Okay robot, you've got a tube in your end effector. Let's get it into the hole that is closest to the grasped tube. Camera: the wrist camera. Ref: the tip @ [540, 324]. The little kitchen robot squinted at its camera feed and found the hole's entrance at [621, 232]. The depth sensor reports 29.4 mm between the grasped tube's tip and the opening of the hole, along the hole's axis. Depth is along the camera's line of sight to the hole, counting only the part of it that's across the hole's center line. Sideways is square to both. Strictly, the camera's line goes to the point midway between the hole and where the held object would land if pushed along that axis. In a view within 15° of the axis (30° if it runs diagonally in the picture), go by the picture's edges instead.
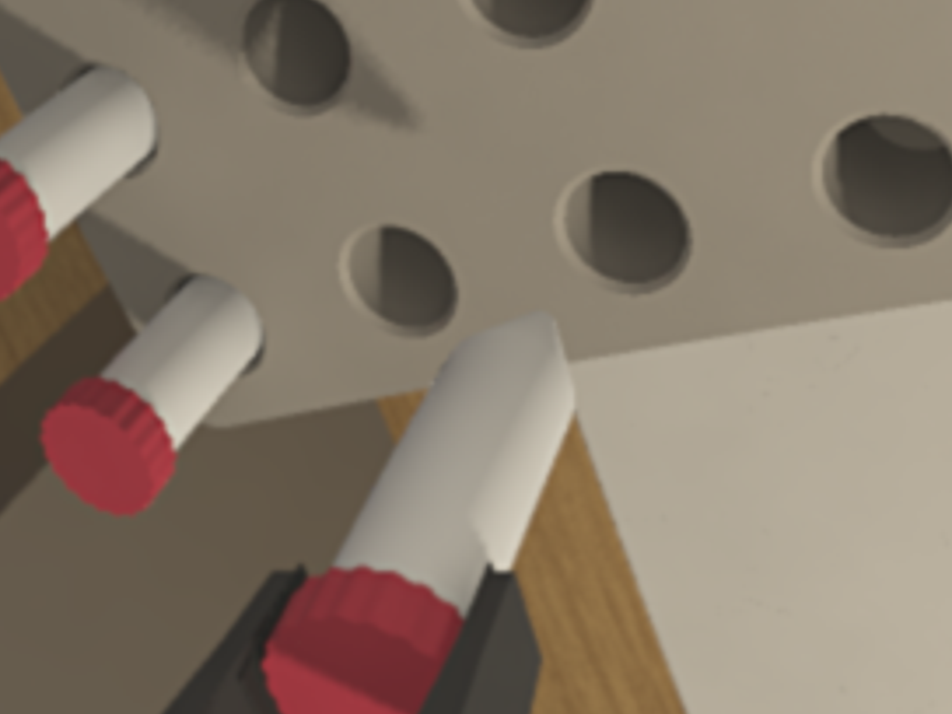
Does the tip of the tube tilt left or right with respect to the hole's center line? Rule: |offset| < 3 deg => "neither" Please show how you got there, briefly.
Tip at [540, 324]
50 mm back along its center line: [446, 516]
If it were straight, that would be at [419, 518]
The difference has a component of 22.7 px right
At about 7.2 px/mm, that's 22.7 / 7.2 = 3.2 mm
Its back end leans asin(3.2 / 50) = 4° that way, so its tip points left
So: Left
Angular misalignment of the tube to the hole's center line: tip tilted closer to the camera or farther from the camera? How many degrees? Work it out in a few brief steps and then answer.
If it were straight, the tube would be seen about 39° from end-on
It's seen about 36° from end-on
Its back end leans 39 - 36 = 3° closer to the camera, so its tip points farther from the camera
So: Farther, 3 deg
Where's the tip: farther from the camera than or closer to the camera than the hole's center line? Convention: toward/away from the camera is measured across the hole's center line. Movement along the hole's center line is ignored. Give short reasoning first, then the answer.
Tip at [540, 324], hole at [621, 232]
Gap along the axis ≈ 29.4 mm
Pushed straight in, it lands at [597, 237]
Its miss has a component of 17.9 px farther from the camera
Scale that way ≈ 4.58 px/mm
Offset = 17.9 / 4.58 = 3.9 mm
So: Farther
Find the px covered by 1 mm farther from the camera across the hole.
4.6
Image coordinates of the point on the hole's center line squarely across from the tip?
[566, 319]
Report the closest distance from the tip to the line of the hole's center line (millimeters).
5.0 mm
